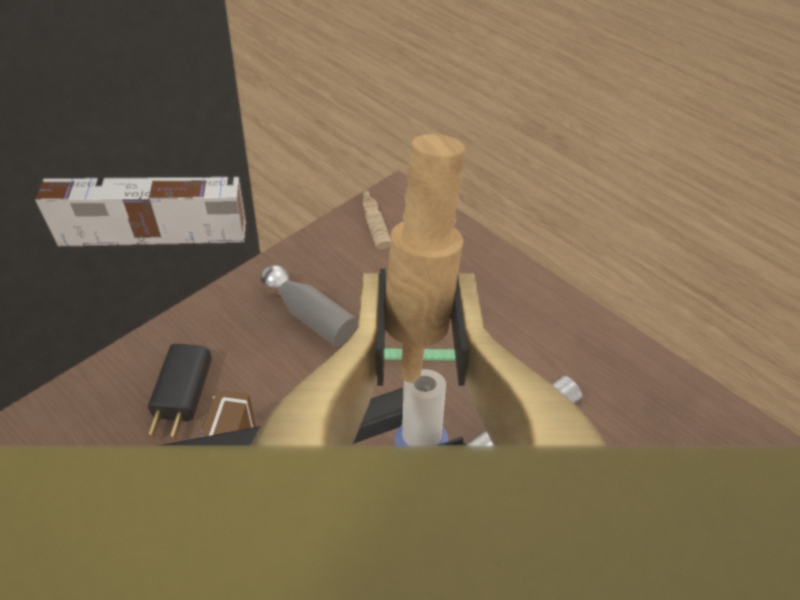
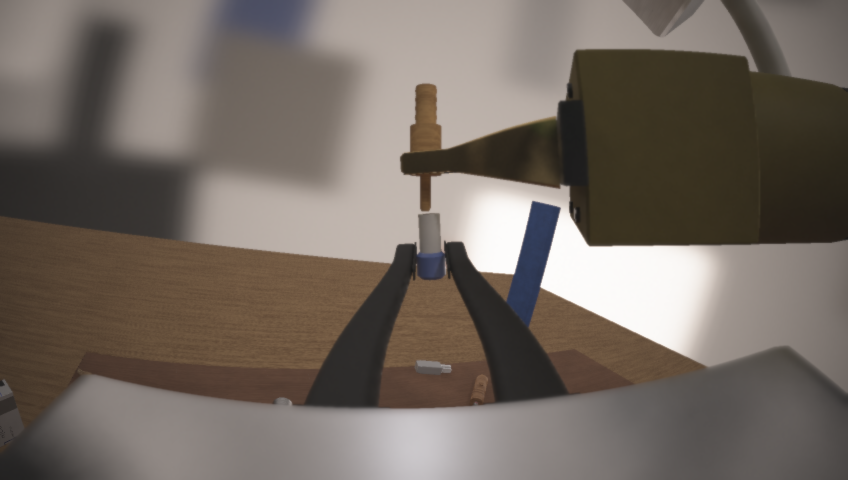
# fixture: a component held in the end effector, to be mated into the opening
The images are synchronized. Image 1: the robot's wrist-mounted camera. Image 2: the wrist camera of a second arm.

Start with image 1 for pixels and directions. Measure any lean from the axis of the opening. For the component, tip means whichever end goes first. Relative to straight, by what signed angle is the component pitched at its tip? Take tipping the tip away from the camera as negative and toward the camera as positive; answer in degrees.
-2°
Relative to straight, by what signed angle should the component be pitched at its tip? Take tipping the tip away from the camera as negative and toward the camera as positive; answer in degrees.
+2°
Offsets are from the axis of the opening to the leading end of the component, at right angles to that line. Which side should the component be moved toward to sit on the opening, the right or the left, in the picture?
right
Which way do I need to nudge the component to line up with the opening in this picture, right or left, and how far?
Right, 3.0 mm
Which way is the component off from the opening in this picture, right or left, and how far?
Left, 3.0 mm
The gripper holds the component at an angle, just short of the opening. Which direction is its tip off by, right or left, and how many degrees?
Left, 3 degrees
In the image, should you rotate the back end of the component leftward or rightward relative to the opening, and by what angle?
Leftward, 3°
